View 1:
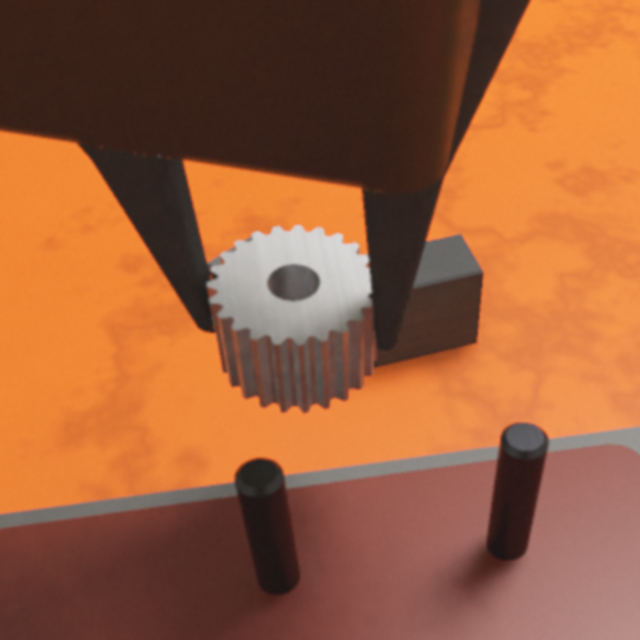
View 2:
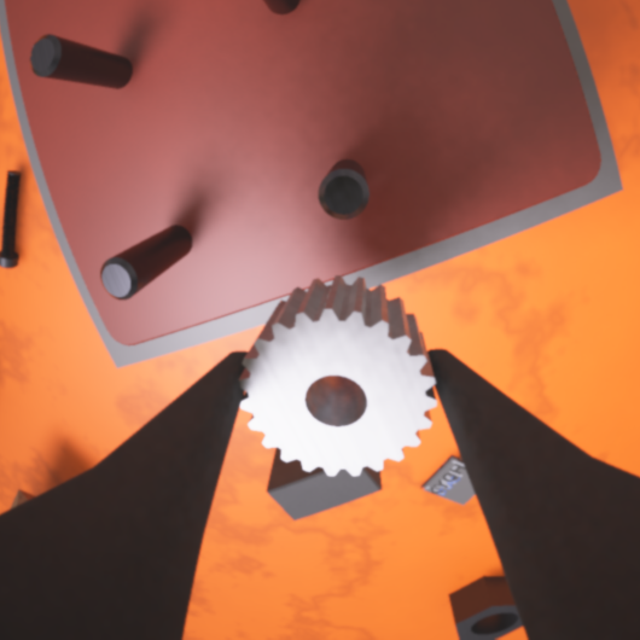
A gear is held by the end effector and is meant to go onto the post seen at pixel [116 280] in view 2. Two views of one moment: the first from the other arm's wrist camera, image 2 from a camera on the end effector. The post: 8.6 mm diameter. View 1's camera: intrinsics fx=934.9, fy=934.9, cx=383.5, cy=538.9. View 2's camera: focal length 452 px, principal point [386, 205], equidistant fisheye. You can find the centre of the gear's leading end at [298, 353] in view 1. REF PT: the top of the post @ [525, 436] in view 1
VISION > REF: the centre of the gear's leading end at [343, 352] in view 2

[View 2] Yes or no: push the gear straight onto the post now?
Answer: No. Swing the gear's rear end 3° right, pivoting on its leading end. Move the gear 43 mm left and 13 mm up in the image. Then push it straight on.
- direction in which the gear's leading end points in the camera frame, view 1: [-0.03, 0.53, 0.85]
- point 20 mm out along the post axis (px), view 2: [57, 319]
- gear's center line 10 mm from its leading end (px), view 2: [339, 378]
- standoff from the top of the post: 1 mm
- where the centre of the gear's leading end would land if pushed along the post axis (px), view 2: [343, 350]
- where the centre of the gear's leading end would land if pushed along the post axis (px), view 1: [299, 356]
